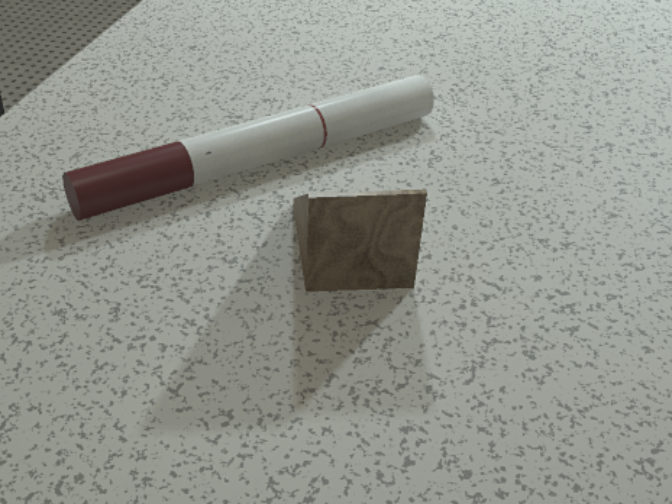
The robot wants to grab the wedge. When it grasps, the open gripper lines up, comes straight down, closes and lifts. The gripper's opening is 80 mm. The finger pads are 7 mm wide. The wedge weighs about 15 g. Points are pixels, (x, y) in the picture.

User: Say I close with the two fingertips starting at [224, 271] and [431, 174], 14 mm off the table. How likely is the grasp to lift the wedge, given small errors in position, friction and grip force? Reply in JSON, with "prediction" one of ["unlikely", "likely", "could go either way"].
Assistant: {"prediction": "could go either way"}
